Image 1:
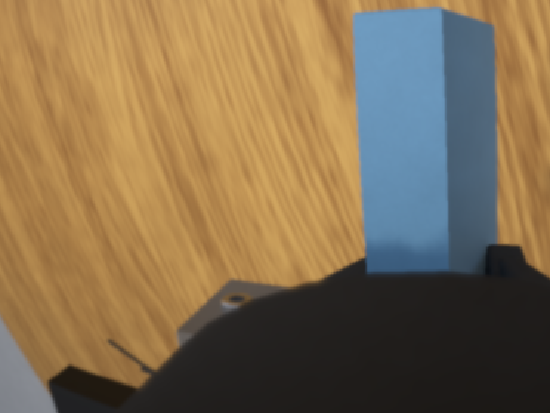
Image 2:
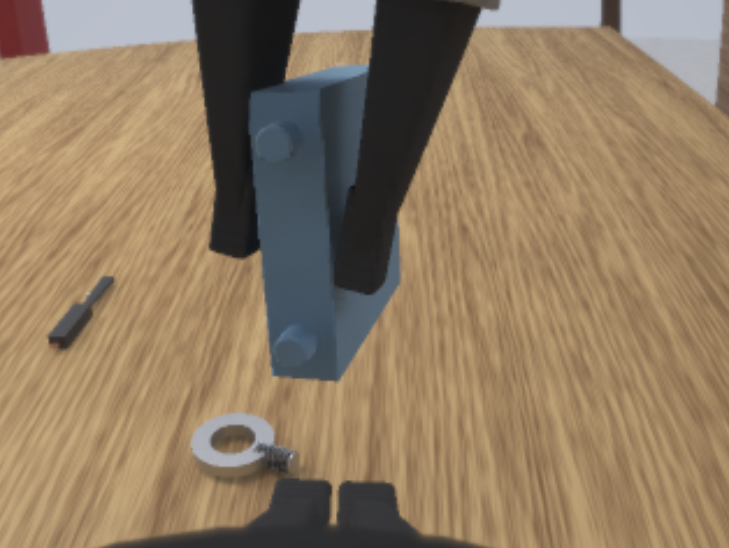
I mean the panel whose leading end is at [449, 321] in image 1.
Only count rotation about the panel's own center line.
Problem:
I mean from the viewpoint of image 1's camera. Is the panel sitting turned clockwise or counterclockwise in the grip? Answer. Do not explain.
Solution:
Clockwise
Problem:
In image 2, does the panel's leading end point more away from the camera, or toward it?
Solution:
Toward
